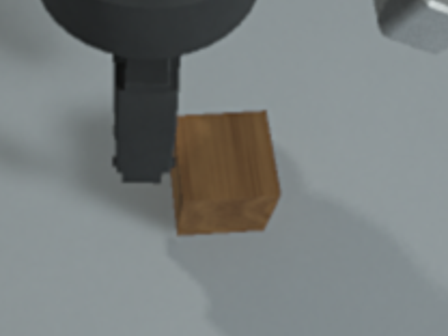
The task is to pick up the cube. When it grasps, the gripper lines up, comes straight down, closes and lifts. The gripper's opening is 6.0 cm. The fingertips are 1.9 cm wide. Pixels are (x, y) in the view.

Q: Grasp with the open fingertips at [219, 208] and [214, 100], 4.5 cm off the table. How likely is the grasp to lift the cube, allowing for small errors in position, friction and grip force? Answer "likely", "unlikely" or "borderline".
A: borderline
